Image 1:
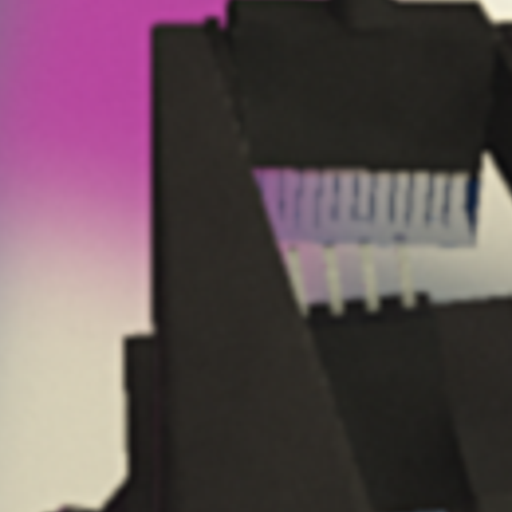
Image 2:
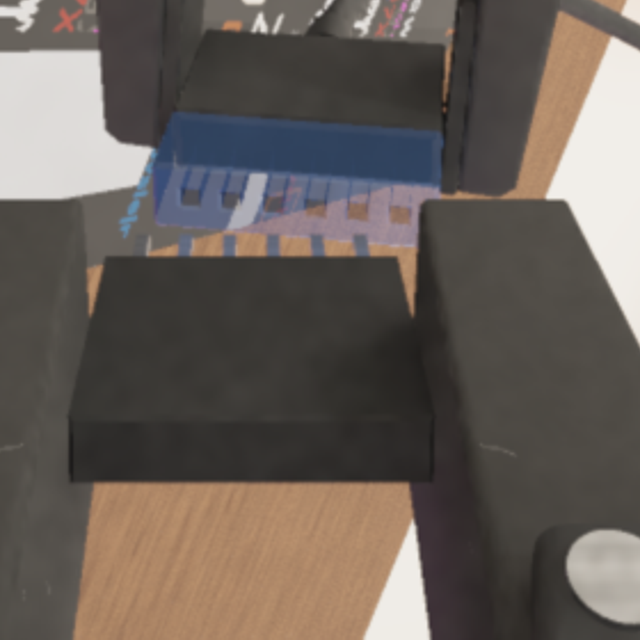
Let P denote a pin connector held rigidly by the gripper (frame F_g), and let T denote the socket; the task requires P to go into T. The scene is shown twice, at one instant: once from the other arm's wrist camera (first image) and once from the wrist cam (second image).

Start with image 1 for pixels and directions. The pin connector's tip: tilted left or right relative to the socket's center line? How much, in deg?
left, 11.1°
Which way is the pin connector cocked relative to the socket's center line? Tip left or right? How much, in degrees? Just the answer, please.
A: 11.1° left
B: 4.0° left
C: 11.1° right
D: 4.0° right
A
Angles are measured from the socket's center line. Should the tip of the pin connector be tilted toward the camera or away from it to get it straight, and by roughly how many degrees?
Toward the camera, 10.4°
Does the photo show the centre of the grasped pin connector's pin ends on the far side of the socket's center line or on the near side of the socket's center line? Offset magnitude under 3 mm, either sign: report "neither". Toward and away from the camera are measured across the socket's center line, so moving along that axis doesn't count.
neither
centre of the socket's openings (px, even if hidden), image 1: (343, 224)
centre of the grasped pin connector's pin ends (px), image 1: (310, 246)
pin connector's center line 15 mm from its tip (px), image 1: (330, 387)
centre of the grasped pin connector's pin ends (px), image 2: (251, 240)
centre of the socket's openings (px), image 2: (292, 207)
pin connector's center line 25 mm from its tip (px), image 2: (251, 422)
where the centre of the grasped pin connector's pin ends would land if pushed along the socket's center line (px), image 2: (258, 213)
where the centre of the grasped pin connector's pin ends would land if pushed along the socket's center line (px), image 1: (312, 217)
